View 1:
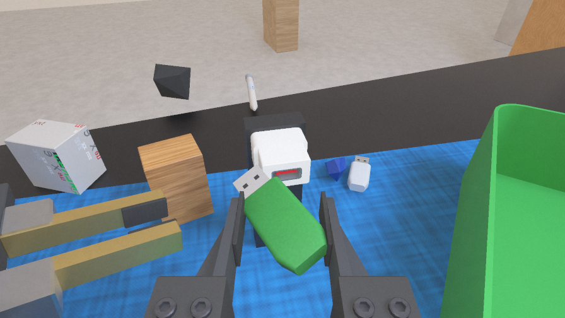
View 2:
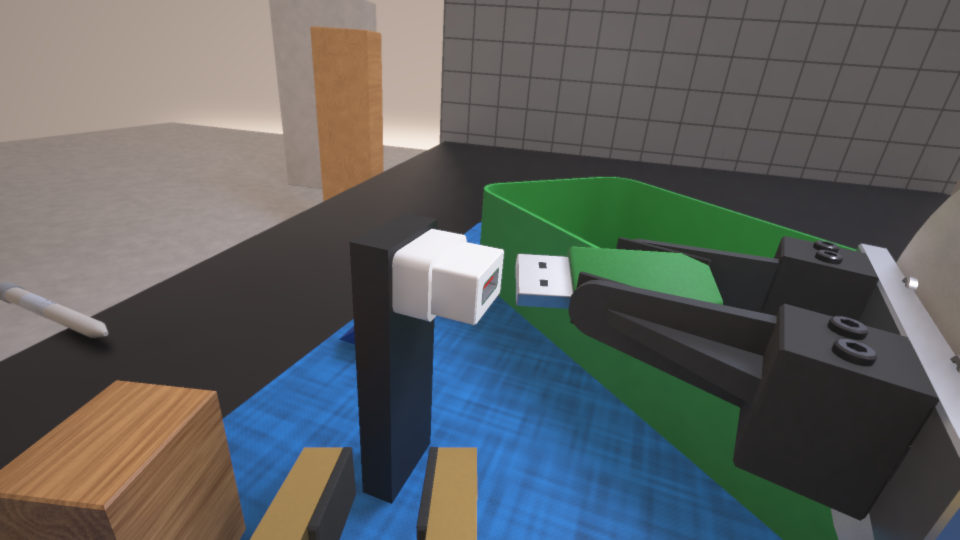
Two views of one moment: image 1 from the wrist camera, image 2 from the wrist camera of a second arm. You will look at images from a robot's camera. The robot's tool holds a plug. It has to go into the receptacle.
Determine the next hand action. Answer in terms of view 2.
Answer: Swing the plug's rear end 9° down in the image and 17° towards the camera, pivoting on its tip. Roll it 24° clockwise, as seen from its rear end. Move the plug 3 mm down in the image and 22 mm away from the camera. Then push it straight in.
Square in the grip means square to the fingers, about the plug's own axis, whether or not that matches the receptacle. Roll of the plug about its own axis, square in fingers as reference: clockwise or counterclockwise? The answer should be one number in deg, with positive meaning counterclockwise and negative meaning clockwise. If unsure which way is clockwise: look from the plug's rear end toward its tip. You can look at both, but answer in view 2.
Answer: +24
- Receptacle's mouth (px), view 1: [286, 174]
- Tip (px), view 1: [246, 176]
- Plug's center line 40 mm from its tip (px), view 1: [304, 250]
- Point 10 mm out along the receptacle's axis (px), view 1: [291, 189]
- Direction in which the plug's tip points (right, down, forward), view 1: [-0.52, -0.52, 0.68]
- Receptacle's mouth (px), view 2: [490, 285]
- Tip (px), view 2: [516, 279]
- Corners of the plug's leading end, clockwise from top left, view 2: [517, 253], [518, 293], [516, 306], [515, 266]
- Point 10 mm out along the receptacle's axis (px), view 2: [524, 293]
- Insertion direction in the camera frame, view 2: [-0.94, -0.20, 0.29]
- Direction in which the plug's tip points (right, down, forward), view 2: [-1.00, -0.06, -0.01]
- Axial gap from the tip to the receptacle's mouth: 12 mm
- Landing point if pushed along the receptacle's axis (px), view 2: [468, 268]
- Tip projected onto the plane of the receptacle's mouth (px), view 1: [243, 158]
